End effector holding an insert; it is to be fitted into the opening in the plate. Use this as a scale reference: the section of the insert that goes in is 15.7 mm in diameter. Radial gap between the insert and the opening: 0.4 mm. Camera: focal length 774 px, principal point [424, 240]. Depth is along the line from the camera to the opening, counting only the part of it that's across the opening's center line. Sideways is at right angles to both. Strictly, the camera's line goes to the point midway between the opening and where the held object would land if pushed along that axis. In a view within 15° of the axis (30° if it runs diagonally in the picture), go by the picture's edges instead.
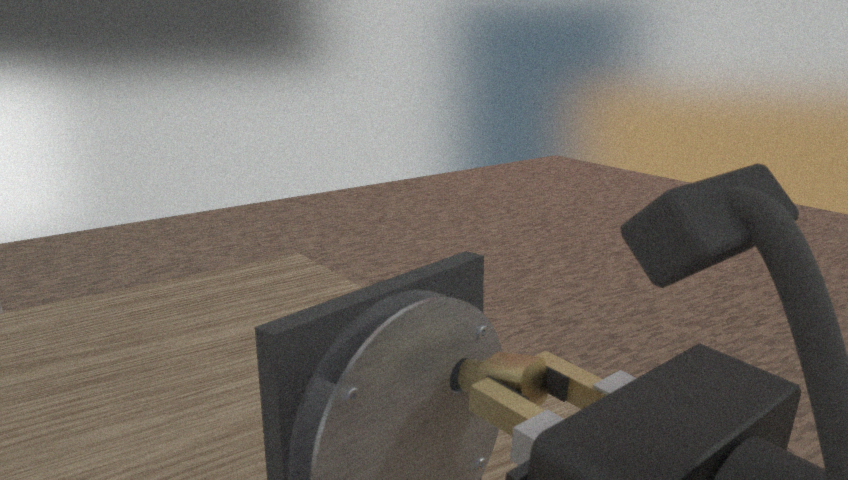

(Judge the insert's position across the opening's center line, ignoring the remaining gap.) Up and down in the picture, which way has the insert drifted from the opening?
Up

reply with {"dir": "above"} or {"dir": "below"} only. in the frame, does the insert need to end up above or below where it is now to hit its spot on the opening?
{"dir": "below"}

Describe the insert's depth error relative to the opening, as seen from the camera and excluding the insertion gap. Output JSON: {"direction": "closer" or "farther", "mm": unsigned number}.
{"direction": "farther", "mm": 1.6}

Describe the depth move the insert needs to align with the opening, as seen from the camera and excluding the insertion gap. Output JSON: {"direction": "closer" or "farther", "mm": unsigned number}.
{"direction": "closer", "mm": 1.6}

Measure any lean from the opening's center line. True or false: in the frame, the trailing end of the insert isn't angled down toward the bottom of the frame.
True
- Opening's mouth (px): [461, 375]
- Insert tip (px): [466, 374]
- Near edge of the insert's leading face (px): [458, 371]
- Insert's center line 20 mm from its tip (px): [502, 380]
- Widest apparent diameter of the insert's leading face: 31 px
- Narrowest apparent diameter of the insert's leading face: 17 px
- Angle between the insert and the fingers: 17°
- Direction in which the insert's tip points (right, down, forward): [-0.80, -0.03, 0.60]
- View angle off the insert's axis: 57°
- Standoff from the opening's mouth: 1.5 mm
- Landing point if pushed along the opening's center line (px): [464, 373]
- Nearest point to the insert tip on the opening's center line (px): [464, 376]
